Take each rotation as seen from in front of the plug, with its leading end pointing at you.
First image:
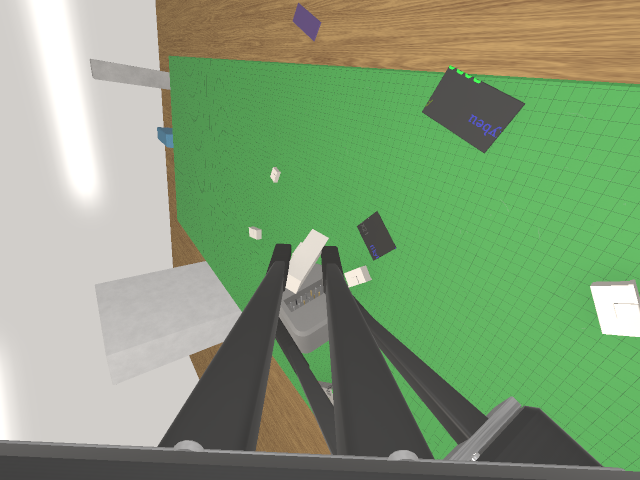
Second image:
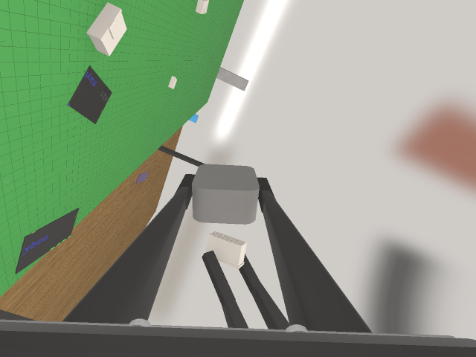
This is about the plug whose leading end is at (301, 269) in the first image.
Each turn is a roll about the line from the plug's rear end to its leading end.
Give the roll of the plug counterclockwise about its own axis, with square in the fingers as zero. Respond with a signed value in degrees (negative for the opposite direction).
27
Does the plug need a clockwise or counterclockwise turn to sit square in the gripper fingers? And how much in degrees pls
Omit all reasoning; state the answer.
27 degrees clockwise
